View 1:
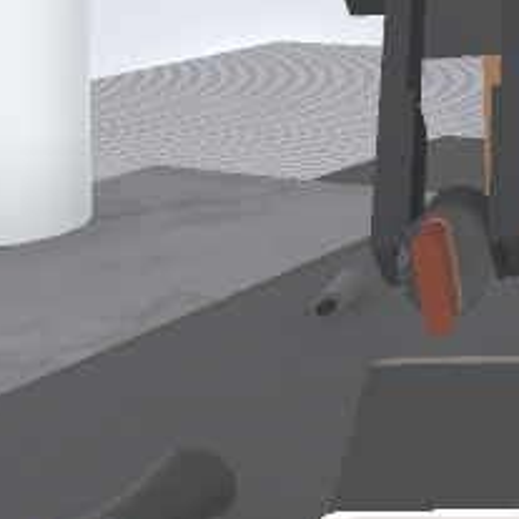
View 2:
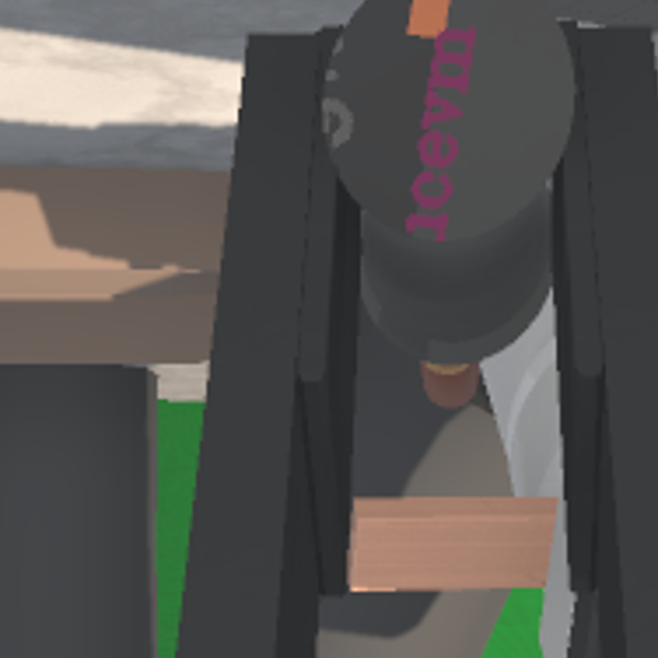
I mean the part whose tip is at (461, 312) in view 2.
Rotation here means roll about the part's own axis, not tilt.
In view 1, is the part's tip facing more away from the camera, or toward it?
toward

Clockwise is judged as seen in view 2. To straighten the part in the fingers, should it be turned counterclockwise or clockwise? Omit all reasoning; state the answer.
counterclockwise
